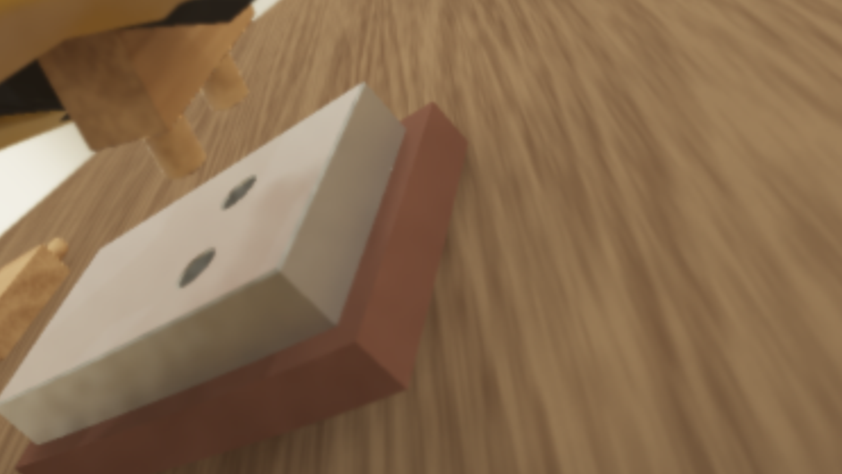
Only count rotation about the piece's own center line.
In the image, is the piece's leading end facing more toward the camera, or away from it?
away

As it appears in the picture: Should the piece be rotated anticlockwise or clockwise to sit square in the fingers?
clockwise
